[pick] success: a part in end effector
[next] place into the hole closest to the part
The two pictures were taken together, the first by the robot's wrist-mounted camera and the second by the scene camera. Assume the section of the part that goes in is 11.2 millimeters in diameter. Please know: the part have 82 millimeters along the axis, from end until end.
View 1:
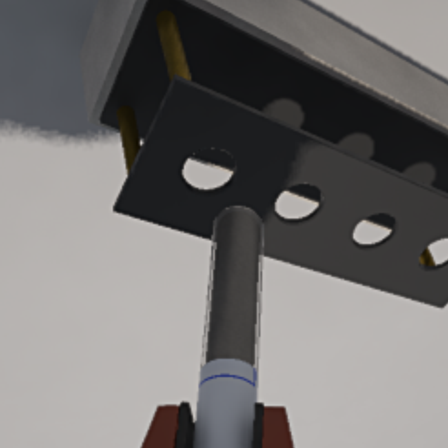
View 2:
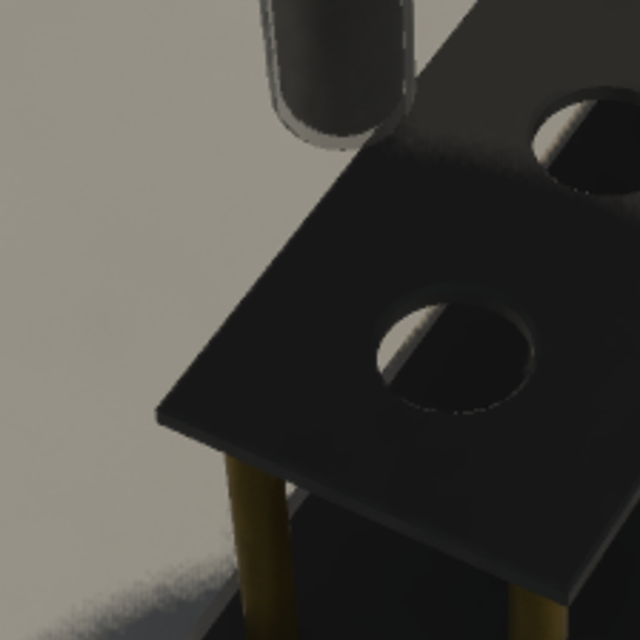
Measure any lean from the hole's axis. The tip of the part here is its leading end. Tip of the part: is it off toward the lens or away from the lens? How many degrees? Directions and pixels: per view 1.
Away from the lens, 2°
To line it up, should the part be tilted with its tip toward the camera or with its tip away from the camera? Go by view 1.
Tilt it 2° with its tip toward the camera.
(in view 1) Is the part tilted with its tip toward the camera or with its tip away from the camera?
It's tilted 2° with its tip away from the camera.
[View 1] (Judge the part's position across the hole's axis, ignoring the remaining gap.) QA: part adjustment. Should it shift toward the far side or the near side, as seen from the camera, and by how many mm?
Far side, 7.8 mm
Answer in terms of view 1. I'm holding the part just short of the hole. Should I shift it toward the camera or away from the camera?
I should shift it away from the camera.
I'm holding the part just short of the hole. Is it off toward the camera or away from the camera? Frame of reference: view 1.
It's off toward the camera.
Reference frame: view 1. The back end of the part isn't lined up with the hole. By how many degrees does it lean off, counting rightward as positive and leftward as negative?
-14°
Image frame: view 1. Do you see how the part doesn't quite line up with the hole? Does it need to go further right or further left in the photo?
It needs to go further left.
